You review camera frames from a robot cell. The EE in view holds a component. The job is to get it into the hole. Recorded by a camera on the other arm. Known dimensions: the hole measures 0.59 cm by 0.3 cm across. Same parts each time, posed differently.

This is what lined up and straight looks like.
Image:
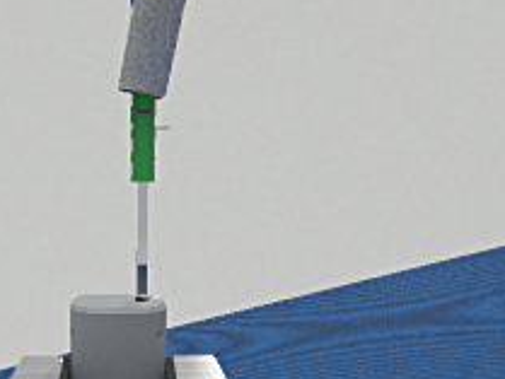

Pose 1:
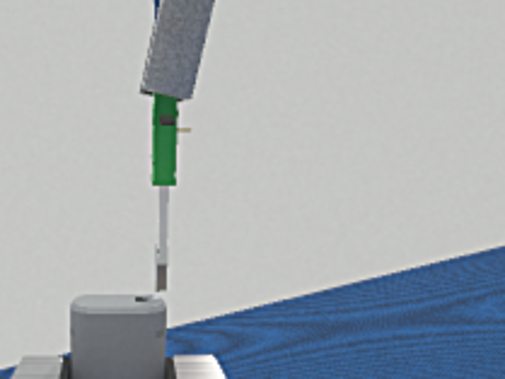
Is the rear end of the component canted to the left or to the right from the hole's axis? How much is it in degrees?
0 degrees
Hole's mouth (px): (141, 299)

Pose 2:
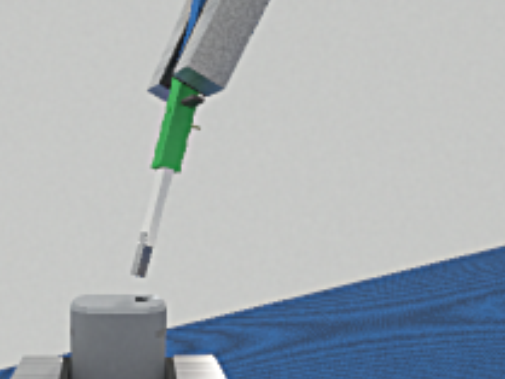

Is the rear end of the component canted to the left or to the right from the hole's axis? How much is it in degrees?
Right, 14 degrees
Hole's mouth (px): (141, 299)

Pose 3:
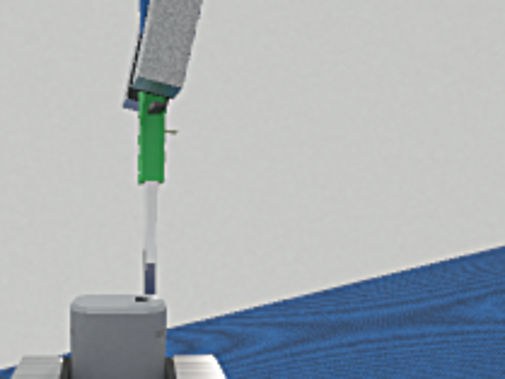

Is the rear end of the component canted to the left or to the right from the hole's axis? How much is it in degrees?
0 degrees
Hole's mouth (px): (141, 299)

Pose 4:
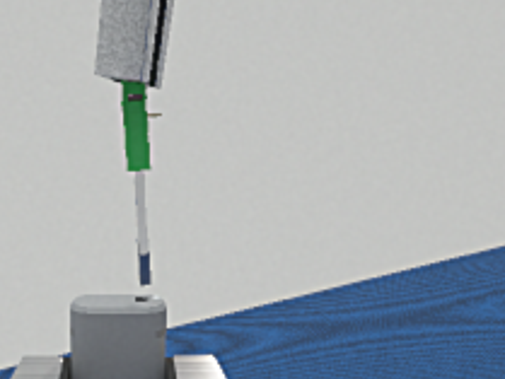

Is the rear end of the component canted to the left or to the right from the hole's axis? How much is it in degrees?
Left, 4 degrees
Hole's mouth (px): (141, 299)

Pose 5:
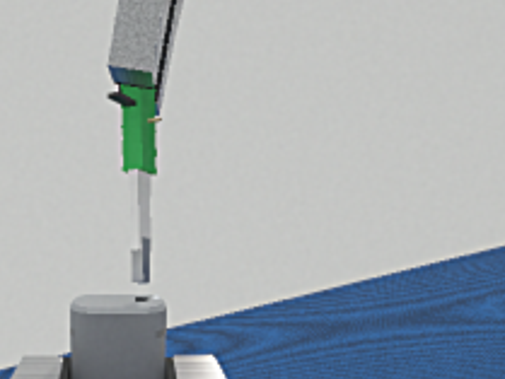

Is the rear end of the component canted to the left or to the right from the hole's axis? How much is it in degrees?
Left, 1 degree
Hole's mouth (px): (141, 299)

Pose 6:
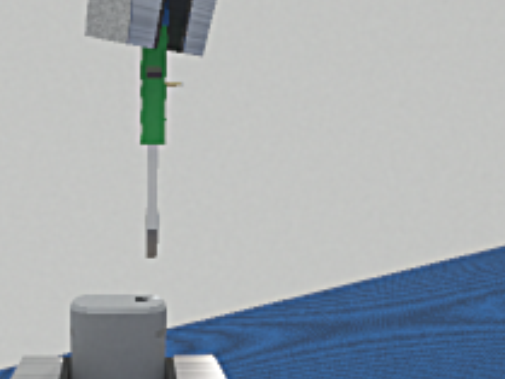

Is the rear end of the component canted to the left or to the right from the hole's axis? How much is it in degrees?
0 degrees
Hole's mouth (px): (141, 299)

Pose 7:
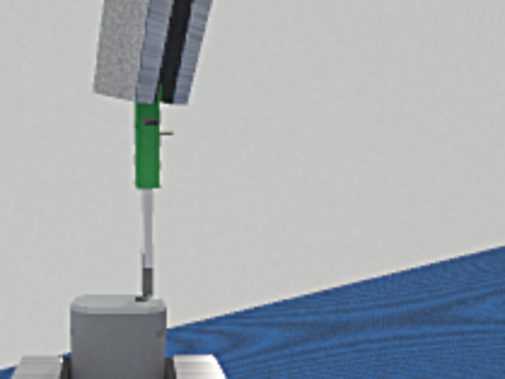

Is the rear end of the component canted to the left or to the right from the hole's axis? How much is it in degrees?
Left, 1 degree
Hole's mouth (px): (141, 299)
